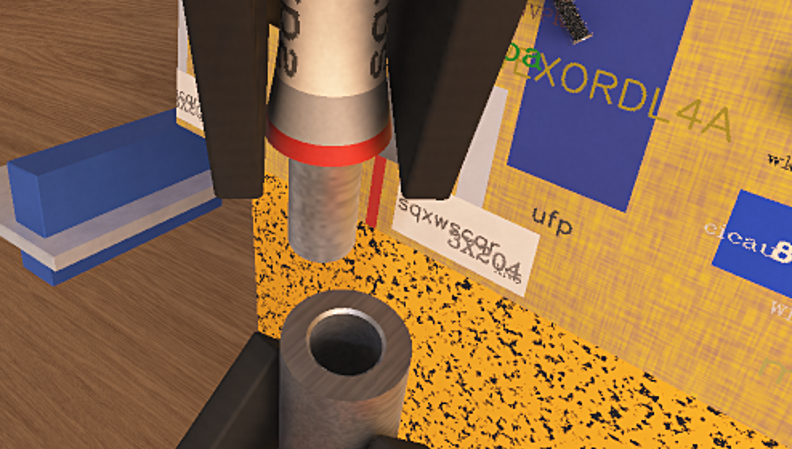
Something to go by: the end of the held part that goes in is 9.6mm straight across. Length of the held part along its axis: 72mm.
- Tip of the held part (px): (321, 238)
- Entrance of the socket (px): (346, 340)
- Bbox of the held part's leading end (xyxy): [289, 216, 353, 262]
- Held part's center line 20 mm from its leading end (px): (327, 123)
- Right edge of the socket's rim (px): (382, 344)
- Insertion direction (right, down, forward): [-0.03, 0.84, 0.54]
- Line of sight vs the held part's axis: 45.4°
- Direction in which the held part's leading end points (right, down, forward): [-0.02, 0.84, 0.54]
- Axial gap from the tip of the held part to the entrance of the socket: 12 mm
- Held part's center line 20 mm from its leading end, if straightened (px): (328, 123)
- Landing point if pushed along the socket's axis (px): (318, 294)

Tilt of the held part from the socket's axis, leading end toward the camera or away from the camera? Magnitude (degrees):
0.1° away

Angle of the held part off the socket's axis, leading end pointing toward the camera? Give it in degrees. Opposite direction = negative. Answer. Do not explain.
-0.1

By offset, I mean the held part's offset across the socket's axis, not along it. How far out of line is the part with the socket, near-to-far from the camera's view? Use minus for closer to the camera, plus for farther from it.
+8 mm
